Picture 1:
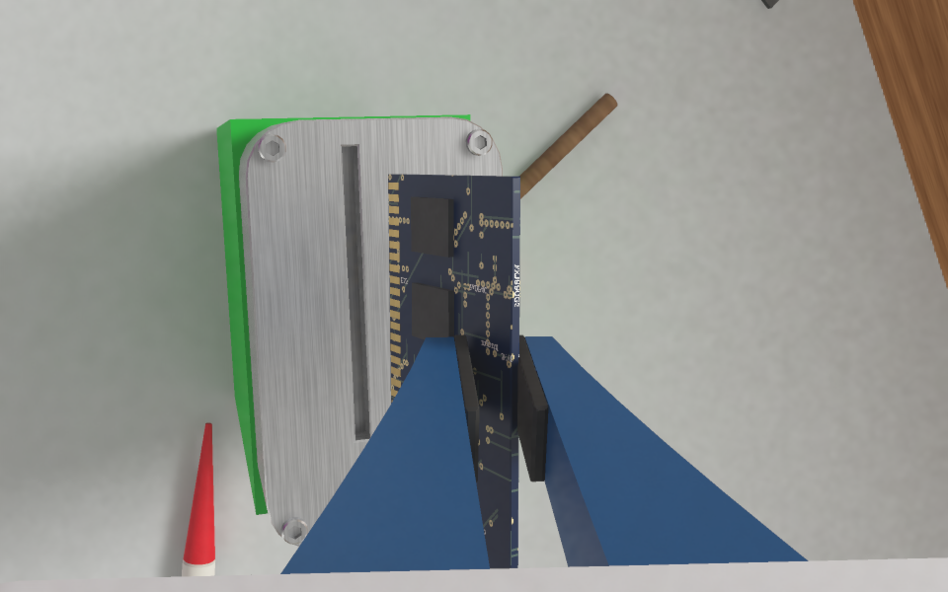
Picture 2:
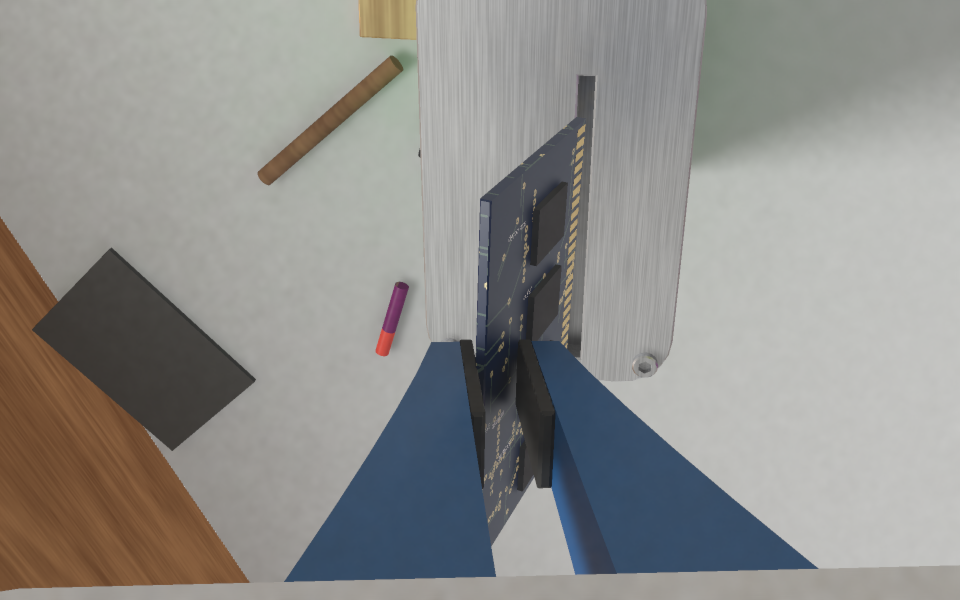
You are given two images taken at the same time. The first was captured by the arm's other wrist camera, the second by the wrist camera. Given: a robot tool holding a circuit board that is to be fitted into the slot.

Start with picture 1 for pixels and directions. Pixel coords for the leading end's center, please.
(393, 350)

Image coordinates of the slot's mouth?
(356, 296)

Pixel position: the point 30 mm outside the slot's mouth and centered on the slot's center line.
(384, 322)

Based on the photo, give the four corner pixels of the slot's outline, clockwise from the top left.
(341, 146), (357, 146), (370, 439), (355, 440)

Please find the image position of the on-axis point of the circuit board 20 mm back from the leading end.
(452, 371)

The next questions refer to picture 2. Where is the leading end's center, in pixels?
(567, 290)

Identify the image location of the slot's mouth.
(579, 227)

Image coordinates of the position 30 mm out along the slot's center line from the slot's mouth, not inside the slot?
(570, 293)

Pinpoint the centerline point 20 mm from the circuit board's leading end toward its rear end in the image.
(524, 345)

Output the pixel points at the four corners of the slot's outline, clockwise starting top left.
(578, 76), (595, 76), (580, 358), (565, 357)

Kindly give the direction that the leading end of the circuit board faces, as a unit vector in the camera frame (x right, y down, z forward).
[0.41, -0.43, 0.81]

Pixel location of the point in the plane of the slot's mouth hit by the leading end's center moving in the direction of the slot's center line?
(579, 210)

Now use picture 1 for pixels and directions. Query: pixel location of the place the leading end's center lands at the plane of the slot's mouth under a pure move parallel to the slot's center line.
(358, 314)

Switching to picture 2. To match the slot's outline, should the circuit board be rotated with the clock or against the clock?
against

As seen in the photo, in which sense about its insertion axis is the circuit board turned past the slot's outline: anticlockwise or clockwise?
clockwise

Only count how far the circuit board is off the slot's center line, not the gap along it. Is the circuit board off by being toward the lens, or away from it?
Toward the lens, 3.9 mm.

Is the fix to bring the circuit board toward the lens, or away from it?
Away from the lens, 3.9 mm.

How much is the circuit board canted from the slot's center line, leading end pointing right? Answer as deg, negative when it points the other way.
15.6

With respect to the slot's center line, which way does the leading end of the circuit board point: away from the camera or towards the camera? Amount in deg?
1.8° towards

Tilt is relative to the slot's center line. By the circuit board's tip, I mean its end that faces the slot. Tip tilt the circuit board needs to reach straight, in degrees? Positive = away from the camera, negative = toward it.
+1.8°

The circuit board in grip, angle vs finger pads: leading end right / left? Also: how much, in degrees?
28.1° right
